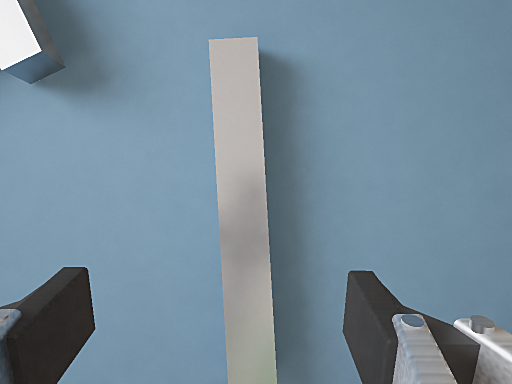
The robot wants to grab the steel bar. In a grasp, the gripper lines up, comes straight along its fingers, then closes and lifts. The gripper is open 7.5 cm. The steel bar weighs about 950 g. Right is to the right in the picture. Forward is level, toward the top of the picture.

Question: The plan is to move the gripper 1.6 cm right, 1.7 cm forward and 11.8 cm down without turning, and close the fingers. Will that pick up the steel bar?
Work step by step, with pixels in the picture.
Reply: Open fingertips: [204, 214] and [320, 216]
Their height above the table: 1.1 cm
Way in: clear.
The fingers overlap it by 1.0 cm from their tips.
Width at the pads: 3.0 cm
Once gripped, the pads press on it head-on.
Weight: about 950 g
Center of mass: [243, 211]
The pads can hold that.
Answer: Yes

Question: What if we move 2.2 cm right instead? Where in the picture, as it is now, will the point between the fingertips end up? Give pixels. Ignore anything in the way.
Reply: [291, 299]

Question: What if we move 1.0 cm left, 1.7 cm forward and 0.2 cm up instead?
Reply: [183, 244]

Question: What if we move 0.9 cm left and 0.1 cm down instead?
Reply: [190, 300]

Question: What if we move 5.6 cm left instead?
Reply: [29, 301]

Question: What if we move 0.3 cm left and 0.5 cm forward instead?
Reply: [207, 285]

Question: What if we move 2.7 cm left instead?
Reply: [128, 301]

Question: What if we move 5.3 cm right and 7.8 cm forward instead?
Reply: [396, 40]
